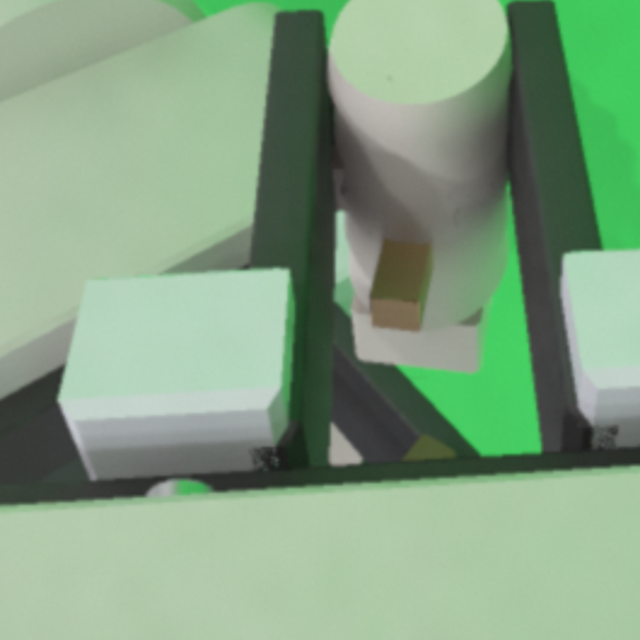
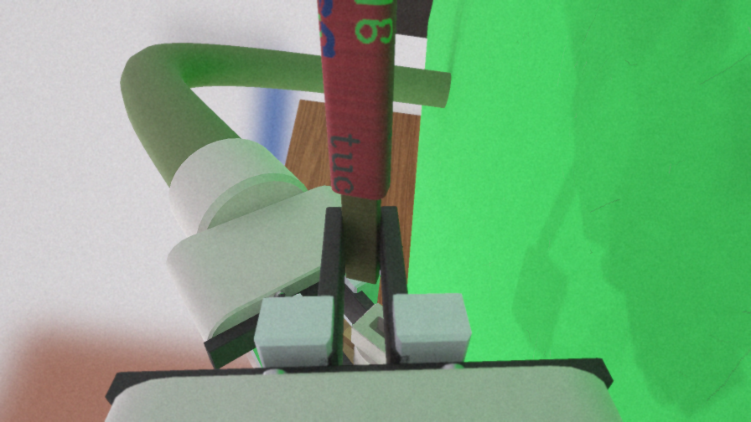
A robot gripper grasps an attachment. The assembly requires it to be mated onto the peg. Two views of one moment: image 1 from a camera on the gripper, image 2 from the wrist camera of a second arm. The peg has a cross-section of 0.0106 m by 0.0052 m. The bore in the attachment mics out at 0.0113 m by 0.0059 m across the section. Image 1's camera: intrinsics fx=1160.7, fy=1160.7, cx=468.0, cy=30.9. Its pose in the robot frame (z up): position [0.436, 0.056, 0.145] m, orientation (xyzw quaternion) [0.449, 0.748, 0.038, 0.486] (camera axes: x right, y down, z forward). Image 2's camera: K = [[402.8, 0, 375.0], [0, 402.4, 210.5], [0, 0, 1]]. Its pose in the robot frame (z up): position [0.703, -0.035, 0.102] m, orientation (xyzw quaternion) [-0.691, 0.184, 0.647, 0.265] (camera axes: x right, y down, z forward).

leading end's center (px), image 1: (431, 298)
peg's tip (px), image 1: (417, 473)
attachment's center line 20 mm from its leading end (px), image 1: (426, 185)
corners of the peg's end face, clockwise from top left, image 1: (423, 432), (457, 452), (410, 516), (375, 495)
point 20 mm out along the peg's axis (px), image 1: (417, 373)
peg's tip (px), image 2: (362, 275)
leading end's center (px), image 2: (385, 329)
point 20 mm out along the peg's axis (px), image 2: (363, 312)
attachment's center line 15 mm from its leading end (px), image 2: (382, 352)
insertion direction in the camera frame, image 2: [0.01, -0.77, -0.63]
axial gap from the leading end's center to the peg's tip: 20.9 mm
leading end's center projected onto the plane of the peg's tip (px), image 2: (387, 291)
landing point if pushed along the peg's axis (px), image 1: (429, 403)

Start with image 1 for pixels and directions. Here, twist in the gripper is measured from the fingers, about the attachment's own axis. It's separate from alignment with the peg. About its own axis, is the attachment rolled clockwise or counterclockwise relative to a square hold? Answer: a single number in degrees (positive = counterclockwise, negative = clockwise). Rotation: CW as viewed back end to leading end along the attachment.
-11.7

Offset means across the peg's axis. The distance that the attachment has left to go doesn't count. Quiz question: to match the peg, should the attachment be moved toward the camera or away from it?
Toward it

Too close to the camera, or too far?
Too far.

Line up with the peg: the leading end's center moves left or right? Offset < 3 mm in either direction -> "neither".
neither

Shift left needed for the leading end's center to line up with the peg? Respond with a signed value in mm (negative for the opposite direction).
1.5

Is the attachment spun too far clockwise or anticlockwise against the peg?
anticlockwise

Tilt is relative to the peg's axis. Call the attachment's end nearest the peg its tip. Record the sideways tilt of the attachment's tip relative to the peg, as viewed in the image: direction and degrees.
Right, 2.2°

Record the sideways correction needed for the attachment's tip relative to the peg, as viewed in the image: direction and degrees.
Left, 2.2°

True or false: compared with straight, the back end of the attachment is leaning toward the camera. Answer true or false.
true

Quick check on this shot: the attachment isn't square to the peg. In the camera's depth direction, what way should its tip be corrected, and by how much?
Toward the camera, 3.1°
